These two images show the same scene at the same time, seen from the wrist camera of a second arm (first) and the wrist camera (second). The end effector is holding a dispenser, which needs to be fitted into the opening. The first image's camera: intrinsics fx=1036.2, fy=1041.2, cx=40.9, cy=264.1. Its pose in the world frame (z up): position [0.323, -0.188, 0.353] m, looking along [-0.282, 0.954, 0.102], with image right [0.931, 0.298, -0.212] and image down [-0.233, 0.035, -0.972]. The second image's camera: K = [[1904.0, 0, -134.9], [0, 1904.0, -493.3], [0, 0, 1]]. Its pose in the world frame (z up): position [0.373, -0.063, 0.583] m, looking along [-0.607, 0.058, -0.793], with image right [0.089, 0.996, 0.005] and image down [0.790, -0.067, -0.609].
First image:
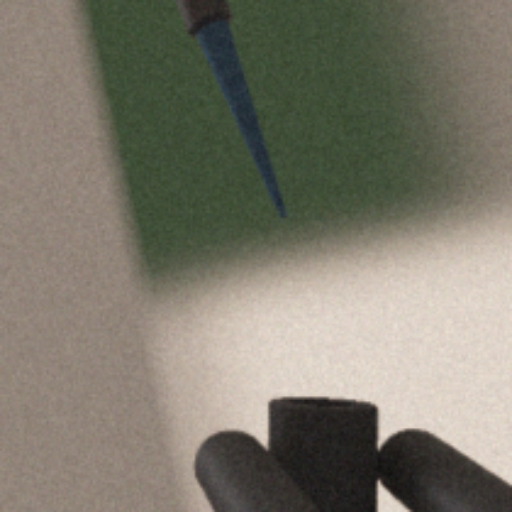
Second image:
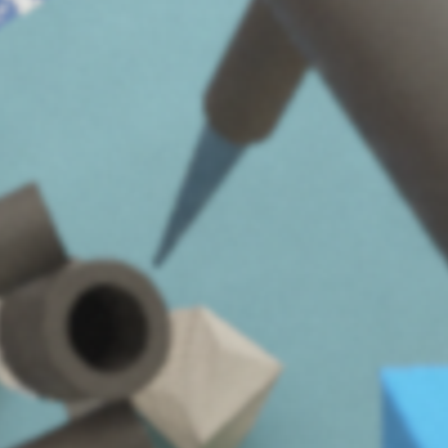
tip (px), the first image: (283, 216)
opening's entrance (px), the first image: (322, 402)
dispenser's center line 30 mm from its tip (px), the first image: (218, 47)
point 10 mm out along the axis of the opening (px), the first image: (323, 335)
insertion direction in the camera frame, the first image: [-0.02, 1.00, -0.01]
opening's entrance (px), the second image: (107, 327)
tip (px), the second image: (157, 263)
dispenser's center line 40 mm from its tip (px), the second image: (255, 79)
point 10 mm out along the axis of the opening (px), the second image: (118, 327)
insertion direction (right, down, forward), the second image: [-0.01, 0.40, 0.92]
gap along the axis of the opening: 27.8 mm
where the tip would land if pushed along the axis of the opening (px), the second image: (122, 270)
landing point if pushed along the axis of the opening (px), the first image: (281, 398)
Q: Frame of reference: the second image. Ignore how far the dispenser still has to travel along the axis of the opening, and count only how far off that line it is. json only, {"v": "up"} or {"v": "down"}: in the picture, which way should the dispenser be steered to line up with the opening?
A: {"v": "down"}
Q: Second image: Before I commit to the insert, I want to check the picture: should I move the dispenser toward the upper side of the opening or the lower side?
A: Move it toward the lower side in the picture.
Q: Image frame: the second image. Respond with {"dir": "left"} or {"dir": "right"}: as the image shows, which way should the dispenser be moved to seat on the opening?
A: {"dir": "left"}
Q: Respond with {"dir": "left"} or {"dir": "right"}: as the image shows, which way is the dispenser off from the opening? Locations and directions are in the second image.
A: {"dir": "right"}
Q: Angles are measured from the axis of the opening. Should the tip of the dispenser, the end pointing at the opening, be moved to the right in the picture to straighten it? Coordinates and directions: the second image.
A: Yes
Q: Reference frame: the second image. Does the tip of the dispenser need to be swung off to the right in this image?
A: Yes.
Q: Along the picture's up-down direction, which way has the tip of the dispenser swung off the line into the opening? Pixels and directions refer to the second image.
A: Downward
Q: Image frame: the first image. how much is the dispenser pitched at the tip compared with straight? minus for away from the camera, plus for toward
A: +10.4°
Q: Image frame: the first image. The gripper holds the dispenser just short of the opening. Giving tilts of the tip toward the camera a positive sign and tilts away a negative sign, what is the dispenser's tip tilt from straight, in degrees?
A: +10.4°
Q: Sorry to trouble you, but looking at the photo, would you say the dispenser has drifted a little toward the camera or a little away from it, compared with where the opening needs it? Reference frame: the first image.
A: away
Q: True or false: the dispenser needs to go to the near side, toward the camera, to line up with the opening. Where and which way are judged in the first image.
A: True
